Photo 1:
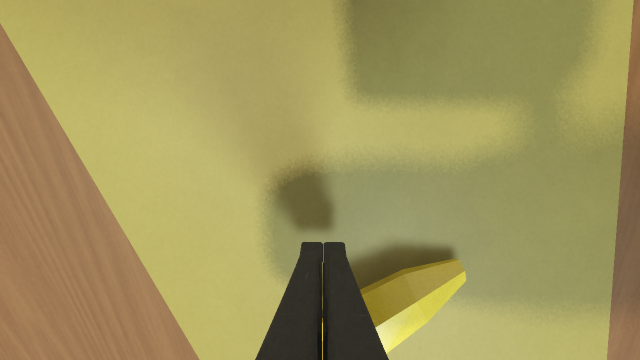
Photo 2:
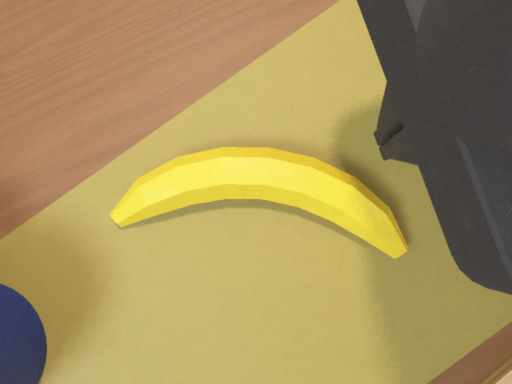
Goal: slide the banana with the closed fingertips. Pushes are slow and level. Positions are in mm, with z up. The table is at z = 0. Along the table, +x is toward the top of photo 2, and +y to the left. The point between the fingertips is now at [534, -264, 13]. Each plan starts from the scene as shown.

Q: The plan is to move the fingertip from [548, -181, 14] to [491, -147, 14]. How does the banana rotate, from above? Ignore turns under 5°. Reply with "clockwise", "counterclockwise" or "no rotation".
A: counterclockwise

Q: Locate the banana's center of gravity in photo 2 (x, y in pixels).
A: [263, 188]

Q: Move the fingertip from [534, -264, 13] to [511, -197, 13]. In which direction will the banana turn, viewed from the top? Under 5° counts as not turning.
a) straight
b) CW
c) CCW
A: b

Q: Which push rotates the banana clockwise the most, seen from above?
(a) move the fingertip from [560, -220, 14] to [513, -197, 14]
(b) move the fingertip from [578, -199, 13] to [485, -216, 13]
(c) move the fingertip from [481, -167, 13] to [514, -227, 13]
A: (b)
